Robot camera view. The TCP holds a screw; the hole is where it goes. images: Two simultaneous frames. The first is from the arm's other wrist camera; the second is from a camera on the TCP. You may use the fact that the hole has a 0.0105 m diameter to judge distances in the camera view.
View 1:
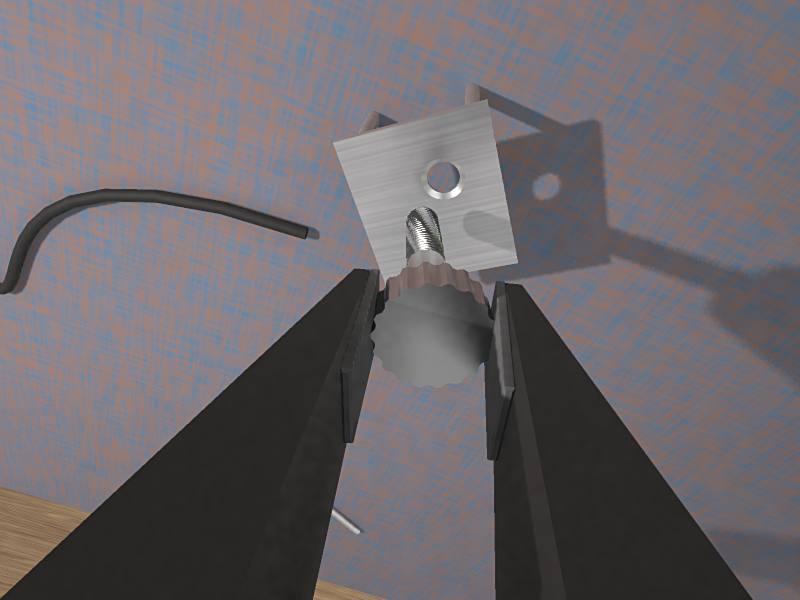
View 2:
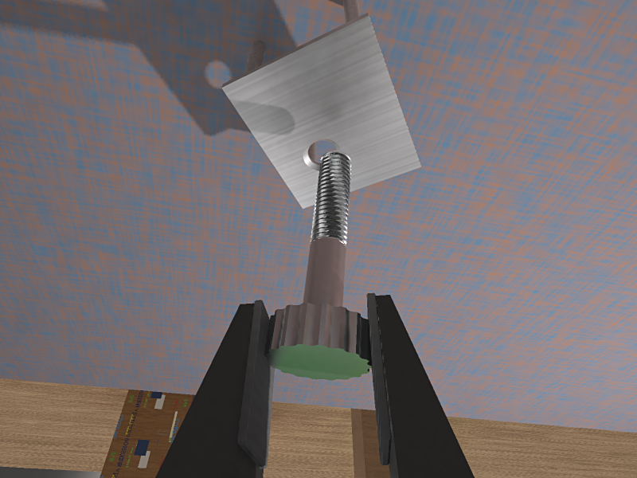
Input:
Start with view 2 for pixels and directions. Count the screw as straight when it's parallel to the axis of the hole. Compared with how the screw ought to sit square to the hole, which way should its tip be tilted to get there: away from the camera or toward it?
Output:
Away from the camera

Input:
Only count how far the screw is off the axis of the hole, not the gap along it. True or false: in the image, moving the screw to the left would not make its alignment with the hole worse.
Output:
True

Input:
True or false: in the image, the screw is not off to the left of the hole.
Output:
True

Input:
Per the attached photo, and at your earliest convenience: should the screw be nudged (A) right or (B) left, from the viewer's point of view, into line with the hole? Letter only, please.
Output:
B

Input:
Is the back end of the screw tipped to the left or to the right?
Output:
left

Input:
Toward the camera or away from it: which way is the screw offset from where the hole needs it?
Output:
Toward

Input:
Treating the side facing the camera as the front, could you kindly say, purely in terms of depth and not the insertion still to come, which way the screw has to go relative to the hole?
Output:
Toward the back

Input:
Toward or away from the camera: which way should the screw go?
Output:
Away from the camera
